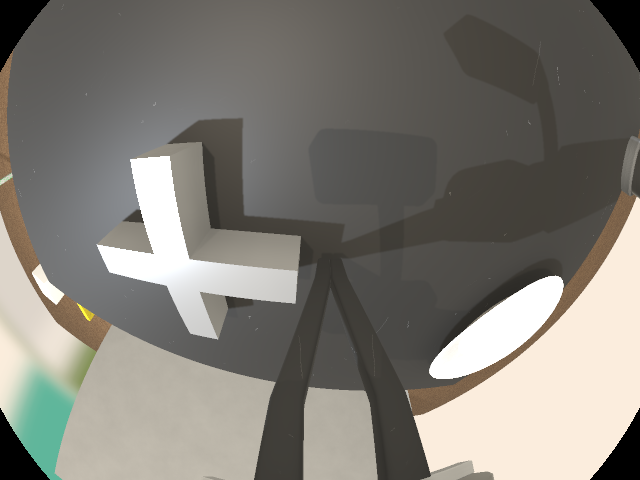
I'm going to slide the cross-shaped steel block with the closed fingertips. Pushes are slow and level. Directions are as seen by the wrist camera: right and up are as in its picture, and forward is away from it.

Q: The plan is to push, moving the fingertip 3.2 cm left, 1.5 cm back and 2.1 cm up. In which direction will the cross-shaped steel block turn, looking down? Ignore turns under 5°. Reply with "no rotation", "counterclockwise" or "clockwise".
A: counterclockwise

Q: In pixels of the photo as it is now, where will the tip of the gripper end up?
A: (272, 228)

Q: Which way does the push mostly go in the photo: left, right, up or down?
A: left

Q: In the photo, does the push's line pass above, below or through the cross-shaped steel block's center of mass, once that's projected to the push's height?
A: Above it
